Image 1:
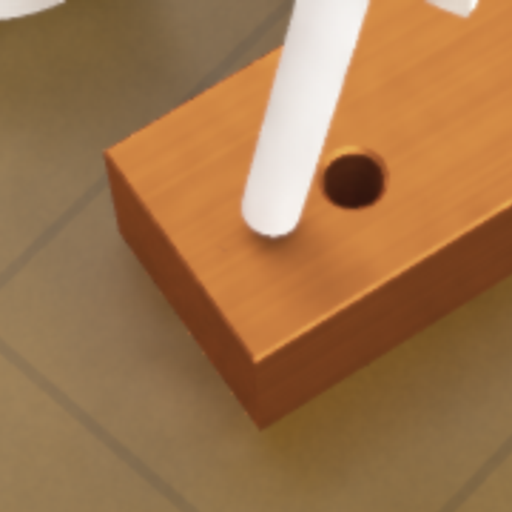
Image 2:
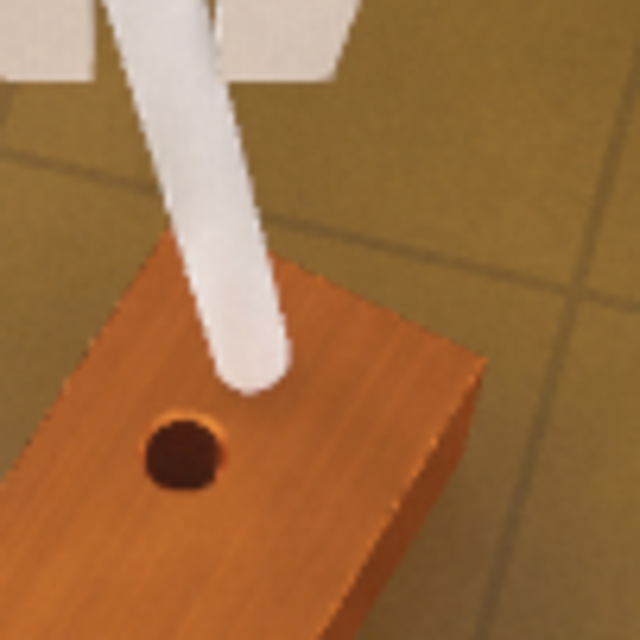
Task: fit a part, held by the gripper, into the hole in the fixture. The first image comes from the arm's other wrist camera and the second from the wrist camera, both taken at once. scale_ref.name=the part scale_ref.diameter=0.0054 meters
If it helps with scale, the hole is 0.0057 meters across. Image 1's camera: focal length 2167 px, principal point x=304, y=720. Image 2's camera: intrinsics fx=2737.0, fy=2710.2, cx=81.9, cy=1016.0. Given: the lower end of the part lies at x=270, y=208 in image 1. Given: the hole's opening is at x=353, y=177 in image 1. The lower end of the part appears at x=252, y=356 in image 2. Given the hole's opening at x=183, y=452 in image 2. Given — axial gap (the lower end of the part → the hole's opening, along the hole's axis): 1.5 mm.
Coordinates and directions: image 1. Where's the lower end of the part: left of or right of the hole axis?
left

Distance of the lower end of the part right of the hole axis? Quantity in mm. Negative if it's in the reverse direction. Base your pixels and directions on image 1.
-7.6

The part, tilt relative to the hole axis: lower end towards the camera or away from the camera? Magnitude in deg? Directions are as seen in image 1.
towards, 1°

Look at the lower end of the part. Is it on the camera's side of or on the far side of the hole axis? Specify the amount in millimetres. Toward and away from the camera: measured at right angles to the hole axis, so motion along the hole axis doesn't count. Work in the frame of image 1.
camera's side, 3.8 mm

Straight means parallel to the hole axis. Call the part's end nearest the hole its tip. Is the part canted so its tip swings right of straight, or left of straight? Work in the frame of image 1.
Left

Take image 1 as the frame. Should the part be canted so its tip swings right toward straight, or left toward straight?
Right

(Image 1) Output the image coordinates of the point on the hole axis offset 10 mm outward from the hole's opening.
x=353, y=119

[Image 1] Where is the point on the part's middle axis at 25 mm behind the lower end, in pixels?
x=317, y=49

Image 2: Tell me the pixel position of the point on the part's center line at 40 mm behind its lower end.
x=177, y=80

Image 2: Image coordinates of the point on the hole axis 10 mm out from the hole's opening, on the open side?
x=186, y=384

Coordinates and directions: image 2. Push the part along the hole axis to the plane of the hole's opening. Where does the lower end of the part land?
x=251, y=366

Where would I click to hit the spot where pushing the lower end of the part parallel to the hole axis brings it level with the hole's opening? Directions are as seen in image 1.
x=271, y=217

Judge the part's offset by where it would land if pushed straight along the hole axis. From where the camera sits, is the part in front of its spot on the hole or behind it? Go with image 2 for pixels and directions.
behind

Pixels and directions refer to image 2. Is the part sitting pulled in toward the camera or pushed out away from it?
Pushed out away from the camera, 7.2 mm.
